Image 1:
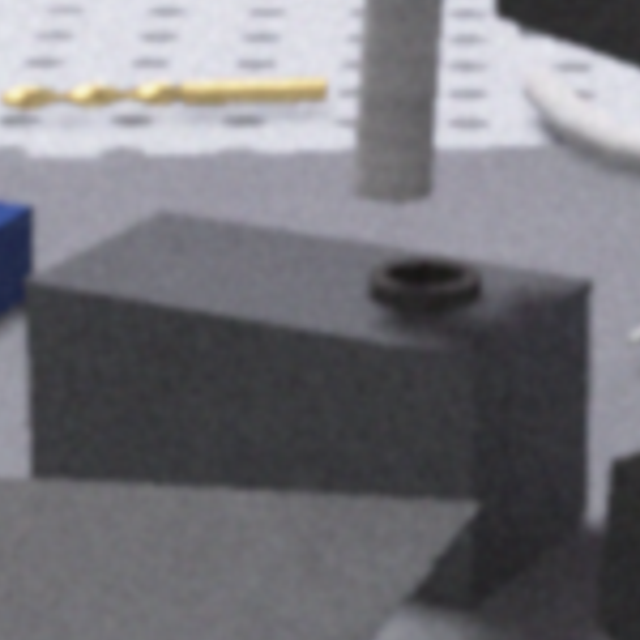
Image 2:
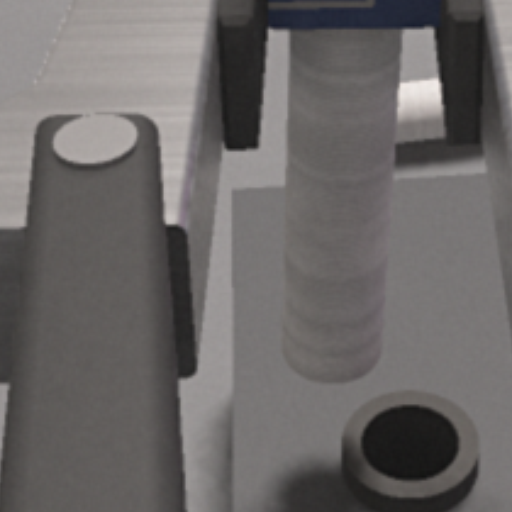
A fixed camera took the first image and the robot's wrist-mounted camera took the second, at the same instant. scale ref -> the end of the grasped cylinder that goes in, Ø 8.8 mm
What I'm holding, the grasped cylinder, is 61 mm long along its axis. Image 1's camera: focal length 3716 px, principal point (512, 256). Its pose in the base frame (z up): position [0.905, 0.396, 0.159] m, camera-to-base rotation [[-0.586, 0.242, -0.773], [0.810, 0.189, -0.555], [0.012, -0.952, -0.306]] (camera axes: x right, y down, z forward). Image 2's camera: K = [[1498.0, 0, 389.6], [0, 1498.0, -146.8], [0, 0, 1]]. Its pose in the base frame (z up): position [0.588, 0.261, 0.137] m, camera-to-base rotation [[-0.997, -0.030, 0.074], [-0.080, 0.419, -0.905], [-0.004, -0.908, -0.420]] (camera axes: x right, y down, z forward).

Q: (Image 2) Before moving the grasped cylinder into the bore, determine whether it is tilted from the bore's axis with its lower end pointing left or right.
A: Left
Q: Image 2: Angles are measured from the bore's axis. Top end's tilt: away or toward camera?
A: toward
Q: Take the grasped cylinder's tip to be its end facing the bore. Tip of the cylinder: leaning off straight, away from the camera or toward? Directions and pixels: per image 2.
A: Away
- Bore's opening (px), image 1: (424, 273)
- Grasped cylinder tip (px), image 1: (391, 193)
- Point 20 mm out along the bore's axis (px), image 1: (425, 98)
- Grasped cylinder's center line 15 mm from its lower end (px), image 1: (400, 58)
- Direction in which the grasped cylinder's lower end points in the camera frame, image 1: [-0.07, 0.96, 0.28]
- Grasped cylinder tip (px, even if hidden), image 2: (331, 349)
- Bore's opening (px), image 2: (410, 441)
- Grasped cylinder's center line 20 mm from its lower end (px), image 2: (339, 167)
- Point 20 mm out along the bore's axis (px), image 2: (410, 266)
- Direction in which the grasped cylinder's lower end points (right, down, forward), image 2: [-0.05, 0.89, 0.45]
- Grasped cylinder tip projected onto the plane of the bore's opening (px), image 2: (333, 442)
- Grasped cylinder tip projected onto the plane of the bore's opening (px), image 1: (390, 290)
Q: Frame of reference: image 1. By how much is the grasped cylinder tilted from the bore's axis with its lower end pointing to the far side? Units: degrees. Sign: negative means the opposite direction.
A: -1
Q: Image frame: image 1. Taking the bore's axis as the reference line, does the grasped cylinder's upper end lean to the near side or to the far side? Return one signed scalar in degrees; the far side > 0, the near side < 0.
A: +1
